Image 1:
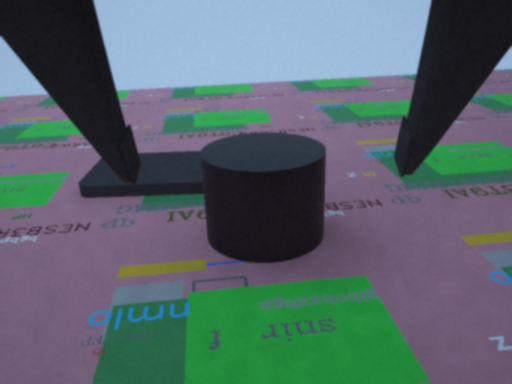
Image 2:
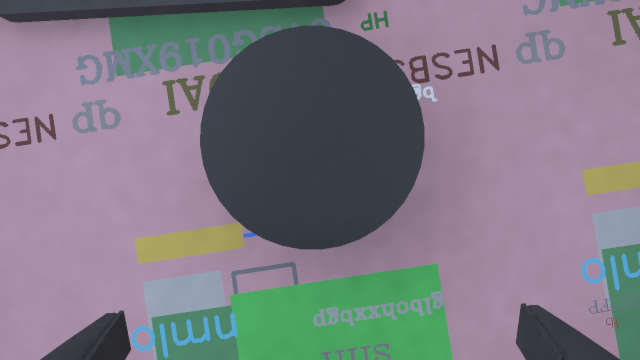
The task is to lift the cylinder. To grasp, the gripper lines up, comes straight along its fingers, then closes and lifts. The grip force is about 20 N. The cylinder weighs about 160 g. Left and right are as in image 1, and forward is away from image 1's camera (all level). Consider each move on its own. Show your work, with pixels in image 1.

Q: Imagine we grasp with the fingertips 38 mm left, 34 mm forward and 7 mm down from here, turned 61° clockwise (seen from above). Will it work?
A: Open fingertips: (158, 136) and (236, 199)
Their height above the table: 51 mm
Way in: clear.
Between the pads: nothing. They close 6 mm short of it.
Answer: No.

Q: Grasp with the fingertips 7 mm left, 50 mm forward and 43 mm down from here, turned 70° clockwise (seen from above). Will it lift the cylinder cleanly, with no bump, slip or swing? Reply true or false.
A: Open fingertips: (227, 178) and (294, 258)
Their height above the table: 15 mm
Way in: clear.
The fingers overlap it by 39 mm from their tips.
Width at the pads: 66 mm
Once gripped, the pads press on it head-on.
Weight: about 160 g
Center of mass: (264, 192)
The pads can hold that.
Answer: true

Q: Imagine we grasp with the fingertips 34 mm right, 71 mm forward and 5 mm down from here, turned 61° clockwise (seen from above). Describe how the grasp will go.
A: Open fingertips: (276, 115) and (391, 159)
Their height above the table: 52 mm
Way in: clear.
Between the pads: nothing. They close 1 mm to the side of it.
Answer: The fingers miss it, and close on air.

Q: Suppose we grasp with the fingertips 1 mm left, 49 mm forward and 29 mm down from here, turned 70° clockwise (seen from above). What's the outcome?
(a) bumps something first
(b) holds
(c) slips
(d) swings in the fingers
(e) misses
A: Open fingertips: (234, 160) and (307, 233)
Their height above the table: 28 mm
Way in: clear.
The fingers overlap it by 25 mm from their tips.
Width at the pads: 66 mm
Once gripped, the pads press on it head-on.
Weight: about 160 g
Center of mass: (264, 192)
The pads can hold that.
Answer: b

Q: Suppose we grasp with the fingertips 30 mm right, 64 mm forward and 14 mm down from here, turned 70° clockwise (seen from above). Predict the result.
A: Open fingertips: (281, 129) and (373, 185)
Their height above the table: 44 mm
Way in: clear.
The fingers overlap it by 9 mm from their tips.
They meet a corner or a slope.
That's too steep for friction to hold.
Answer: It slips out as the fingers close.

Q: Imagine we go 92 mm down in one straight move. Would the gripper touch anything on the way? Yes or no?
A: Path of the gripper's tip: (266, 170) to (271, 344)
Height above the table: 58 mm to -35 mm
After 57 mm, a finger hits the table at (151, 297).
Answer: Yes
